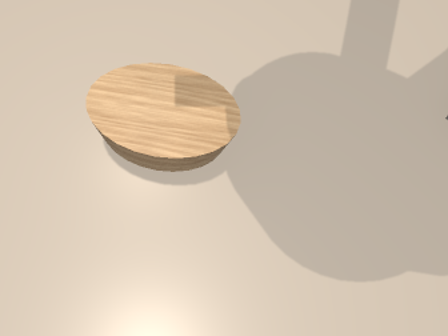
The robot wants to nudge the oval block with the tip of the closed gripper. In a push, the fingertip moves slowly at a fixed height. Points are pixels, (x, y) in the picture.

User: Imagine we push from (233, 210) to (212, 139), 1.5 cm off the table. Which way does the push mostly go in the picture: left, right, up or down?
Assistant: up

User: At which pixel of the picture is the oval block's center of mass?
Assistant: (163, 123)

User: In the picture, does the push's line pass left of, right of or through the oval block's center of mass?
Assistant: Right of it

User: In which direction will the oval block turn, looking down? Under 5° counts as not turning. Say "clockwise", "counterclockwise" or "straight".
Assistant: counterclockwise
